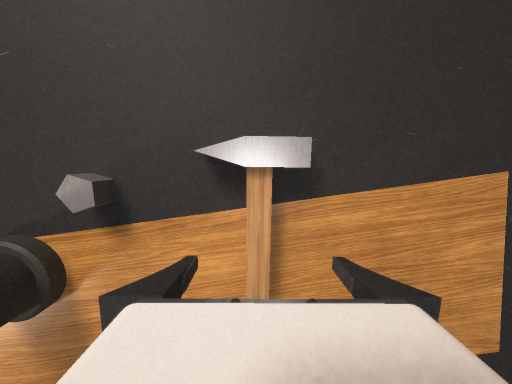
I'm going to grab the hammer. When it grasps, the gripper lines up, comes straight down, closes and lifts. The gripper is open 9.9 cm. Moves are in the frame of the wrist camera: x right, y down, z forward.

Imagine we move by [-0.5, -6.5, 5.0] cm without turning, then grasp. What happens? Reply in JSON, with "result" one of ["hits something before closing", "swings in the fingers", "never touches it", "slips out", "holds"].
{"result": "holds"}

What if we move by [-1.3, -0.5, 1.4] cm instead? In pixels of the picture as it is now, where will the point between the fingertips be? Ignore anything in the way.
[248, 250]

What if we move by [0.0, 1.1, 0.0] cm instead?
[265, 277]

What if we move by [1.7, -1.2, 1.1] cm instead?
[286, 241]

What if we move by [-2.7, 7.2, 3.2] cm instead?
[233, 328]

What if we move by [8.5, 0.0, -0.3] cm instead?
[384, 263]

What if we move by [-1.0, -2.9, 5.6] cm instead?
[253, 213]

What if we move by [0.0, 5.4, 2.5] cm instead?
[264, 313]

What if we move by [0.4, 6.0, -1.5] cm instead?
[272, 360]
